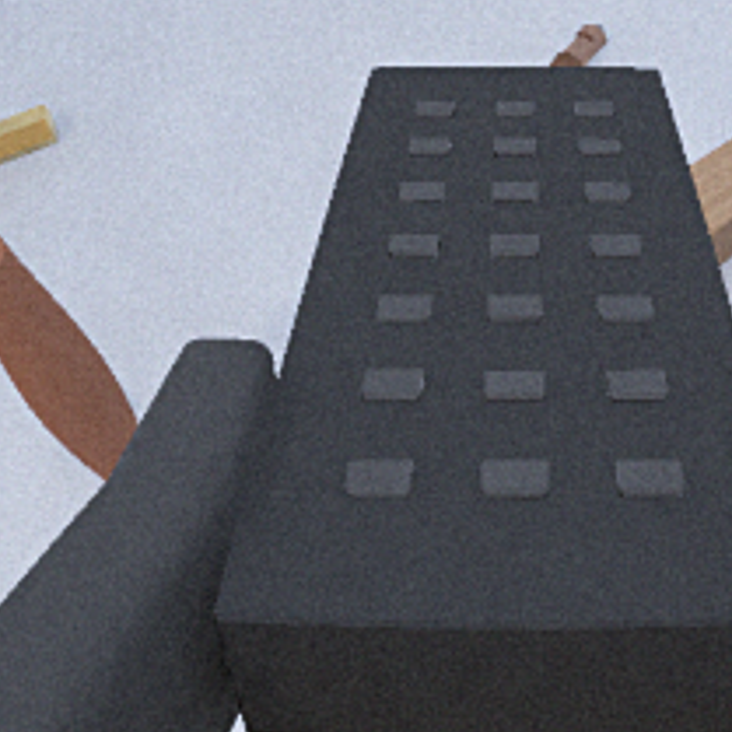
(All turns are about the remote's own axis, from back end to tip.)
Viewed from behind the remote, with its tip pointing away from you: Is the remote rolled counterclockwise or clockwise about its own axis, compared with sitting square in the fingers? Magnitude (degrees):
0 degrees

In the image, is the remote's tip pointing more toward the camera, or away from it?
Away

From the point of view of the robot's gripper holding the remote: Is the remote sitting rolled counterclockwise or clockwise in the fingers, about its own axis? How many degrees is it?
0 degrees
